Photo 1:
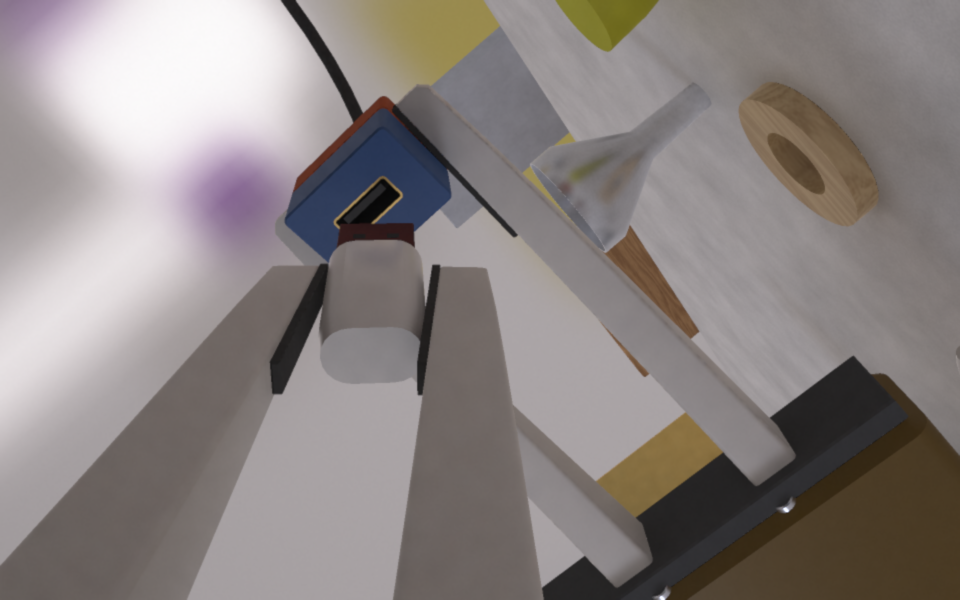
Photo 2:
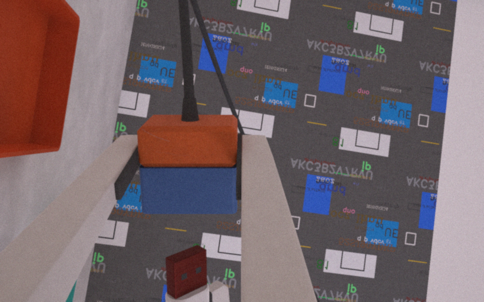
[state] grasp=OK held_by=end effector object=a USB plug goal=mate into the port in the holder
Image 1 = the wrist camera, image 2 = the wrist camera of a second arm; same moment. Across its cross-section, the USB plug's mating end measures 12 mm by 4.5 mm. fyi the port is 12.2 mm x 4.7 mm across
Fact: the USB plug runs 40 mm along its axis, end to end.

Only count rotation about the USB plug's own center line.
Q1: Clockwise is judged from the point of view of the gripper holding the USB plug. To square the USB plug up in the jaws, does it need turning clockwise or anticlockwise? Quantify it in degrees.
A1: 0°
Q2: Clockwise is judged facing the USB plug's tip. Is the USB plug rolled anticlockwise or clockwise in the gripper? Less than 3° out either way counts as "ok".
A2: ok
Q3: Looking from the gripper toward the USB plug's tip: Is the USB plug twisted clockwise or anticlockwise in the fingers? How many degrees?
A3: 0°
